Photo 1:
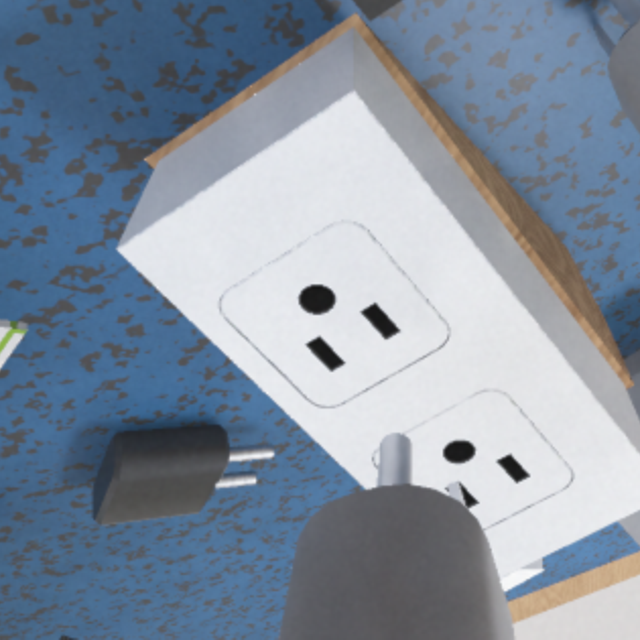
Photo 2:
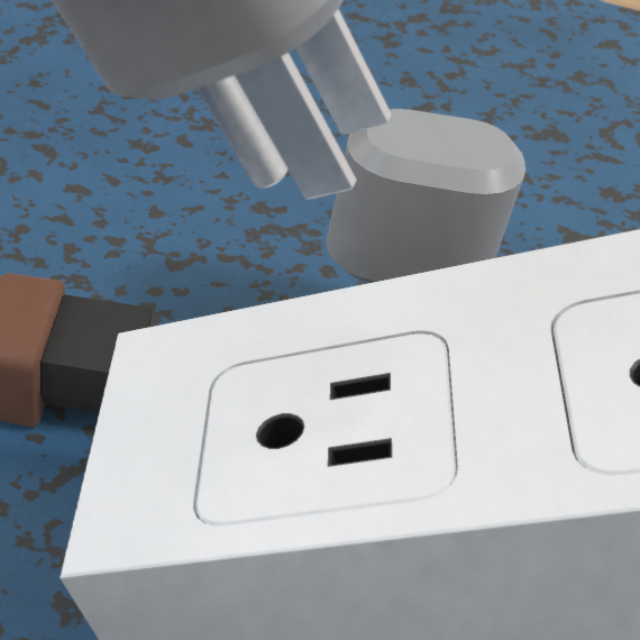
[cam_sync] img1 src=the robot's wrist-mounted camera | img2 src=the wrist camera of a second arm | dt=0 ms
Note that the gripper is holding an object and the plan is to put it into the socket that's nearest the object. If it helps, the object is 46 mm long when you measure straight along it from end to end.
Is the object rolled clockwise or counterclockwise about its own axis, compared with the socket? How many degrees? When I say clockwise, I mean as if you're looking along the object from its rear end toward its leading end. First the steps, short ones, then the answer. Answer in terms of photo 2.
Across its leading end, its midline runs from [257, 182] to [373, 153]
Matched to the socket, that would run from [252, 194] to [377, 140]
So it's rolled about 19° clockwise
Answer: 19 degrees clockwise
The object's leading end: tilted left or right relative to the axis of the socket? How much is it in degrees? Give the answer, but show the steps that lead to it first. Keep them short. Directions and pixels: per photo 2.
Leading end at [313, 168]
20 mm back along its center line: [234, 26]
If it were straight, that would be at [266, 16]
The difference has a component of 33.5 px left
At about 9.26 px/mm, that's 33.5 / 9.26 = 3.6 mm
Its rear end leans asin(3.6 / 20) = 10° that way, so its leading end points right
Answer: 10 degrees right
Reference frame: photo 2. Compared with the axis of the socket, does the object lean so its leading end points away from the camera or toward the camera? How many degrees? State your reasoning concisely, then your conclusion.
If it were straight, the object would be seen about 60° from end-on
It's seen about 65° from end-on
Its rear end leans 65 - 60 = 5° away from the camera, so its leading end points toward the camera
Answer: 5 degrees toward
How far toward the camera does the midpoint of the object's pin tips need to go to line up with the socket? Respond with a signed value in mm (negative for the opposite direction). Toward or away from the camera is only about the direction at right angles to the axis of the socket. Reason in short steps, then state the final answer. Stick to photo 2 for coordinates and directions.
Photo 2: leading end at [313, 168], socket at [322, 424]
Photo 1: leading end at [407, 478], socket at [336, 320]
Let g be the gap along the axis, d the offset away from photo 2's camera, and s the offset to the right in photo 2
s ≈ 9.1 mm
In photo 2 it looks 29.4 mm out along the axis: 0.74 g + 0.67 d - 0.03 s = 29.4
In photo 1 it looks 22.3 mm out along the axis: 0.63 g - 0.6 d + 0.49 s = 22.3
Solving: g = 34.4 mm, d = 6.3 mm
Answer: 6.3
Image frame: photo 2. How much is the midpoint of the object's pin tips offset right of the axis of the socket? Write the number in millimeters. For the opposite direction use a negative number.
9.1
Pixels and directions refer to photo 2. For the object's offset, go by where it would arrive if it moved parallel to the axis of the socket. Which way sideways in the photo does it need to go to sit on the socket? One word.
left
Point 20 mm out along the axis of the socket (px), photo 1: [333, 401]
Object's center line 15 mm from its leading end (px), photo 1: [406, 559]
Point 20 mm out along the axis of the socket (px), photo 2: [282, 313]
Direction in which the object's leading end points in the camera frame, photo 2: [0.53, 0.69, 0.48]
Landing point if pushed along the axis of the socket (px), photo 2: [376, 374]
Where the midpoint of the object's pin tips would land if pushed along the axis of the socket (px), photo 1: [396, 324]
